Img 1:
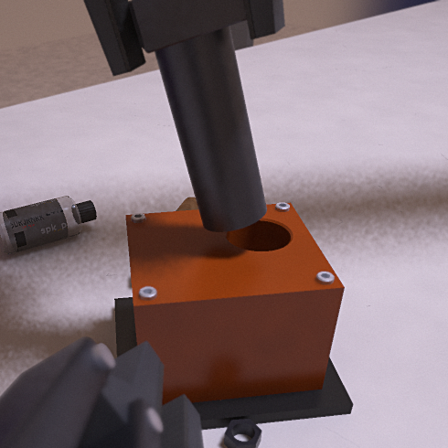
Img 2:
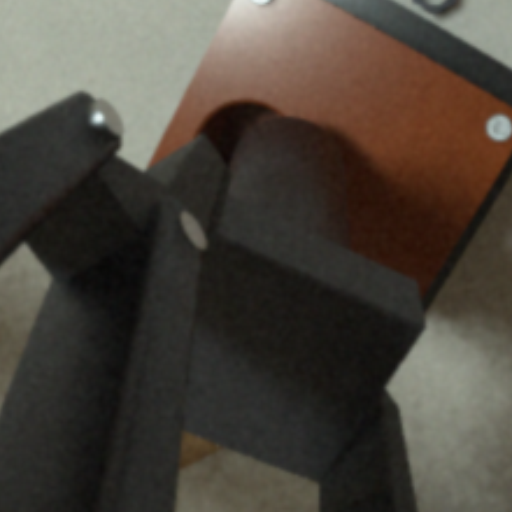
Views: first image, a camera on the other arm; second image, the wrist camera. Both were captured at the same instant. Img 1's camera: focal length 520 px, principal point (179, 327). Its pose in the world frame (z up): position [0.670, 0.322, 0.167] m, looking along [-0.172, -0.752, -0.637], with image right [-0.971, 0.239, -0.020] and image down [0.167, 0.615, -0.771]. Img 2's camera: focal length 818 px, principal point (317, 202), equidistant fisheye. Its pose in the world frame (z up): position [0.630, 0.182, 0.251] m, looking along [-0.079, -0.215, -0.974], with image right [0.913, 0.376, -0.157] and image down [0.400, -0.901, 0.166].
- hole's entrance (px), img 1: (258, 233)
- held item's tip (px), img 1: (234, 216)
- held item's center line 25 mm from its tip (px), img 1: (219, 154)
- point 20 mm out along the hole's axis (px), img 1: (262, 188)
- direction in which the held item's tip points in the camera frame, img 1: [0.28, 0.80, 0.54]
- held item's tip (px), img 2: (287, 170)
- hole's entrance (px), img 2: (245, 156)
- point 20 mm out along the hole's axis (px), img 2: (224, 167)
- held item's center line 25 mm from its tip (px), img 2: (283, 214)
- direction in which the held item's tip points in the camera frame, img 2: [0.00, -0.39, 0.92]
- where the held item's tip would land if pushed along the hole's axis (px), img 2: (296, 164)
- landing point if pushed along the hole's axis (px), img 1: (233, 241)

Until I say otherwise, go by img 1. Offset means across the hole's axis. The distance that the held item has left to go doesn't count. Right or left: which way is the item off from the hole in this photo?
It's off to the left.

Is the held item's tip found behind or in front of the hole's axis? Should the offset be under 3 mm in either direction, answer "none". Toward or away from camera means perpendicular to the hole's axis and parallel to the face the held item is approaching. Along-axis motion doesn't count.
in front

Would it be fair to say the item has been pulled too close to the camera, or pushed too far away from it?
pulled

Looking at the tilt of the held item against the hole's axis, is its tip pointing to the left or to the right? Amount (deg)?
15.6° right

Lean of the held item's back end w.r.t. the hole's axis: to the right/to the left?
left

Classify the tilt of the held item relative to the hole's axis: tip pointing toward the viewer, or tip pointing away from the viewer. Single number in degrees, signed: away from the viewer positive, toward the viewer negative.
-3.5

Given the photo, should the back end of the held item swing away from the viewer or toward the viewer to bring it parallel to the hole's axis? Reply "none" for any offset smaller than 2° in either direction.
toward
